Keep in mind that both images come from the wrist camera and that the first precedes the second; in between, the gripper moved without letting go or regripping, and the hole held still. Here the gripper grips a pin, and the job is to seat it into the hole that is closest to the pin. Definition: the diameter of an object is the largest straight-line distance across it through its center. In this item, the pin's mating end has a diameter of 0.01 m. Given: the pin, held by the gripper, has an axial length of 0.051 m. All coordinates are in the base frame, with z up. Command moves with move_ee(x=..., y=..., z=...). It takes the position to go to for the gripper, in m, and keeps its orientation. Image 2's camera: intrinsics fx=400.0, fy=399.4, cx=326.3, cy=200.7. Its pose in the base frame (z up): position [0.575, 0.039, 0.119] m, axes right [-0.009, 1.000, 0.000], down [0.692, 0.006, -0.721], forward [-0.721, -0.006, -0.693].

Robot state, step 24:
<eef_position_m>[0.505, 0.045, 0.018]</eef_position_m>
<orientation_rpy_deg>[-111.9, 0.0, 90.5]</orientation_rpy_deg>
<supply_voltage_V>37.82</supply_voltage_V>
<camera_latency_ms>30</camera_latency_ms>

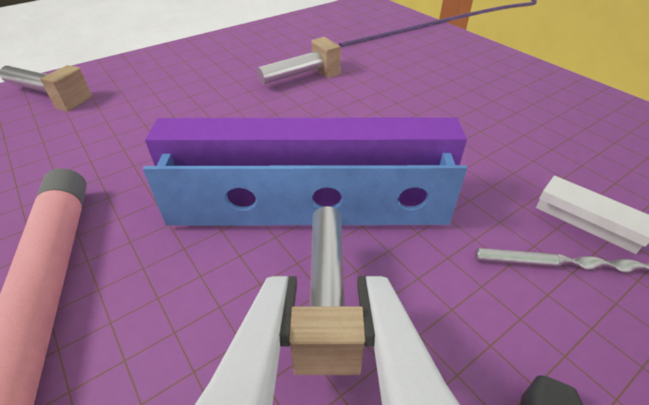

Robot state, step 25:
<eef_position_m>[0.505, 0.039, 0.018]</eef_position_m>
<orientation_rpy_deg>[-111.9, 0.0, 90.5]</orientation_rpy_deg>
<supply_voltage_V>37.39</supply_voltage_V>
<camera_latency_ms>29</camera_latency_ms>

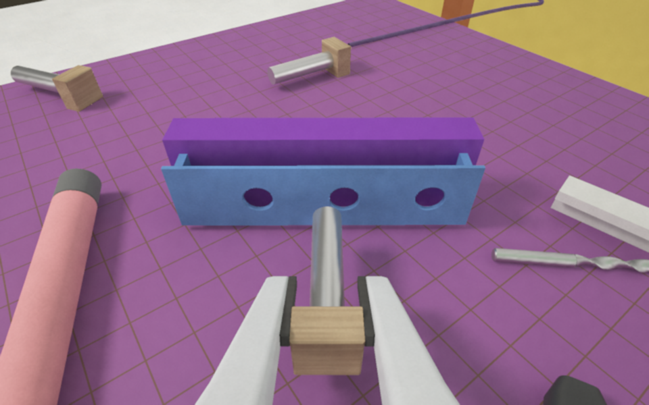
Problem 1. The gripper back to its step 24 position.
move_ee(x=0.505, y=0.045, z=0.018)
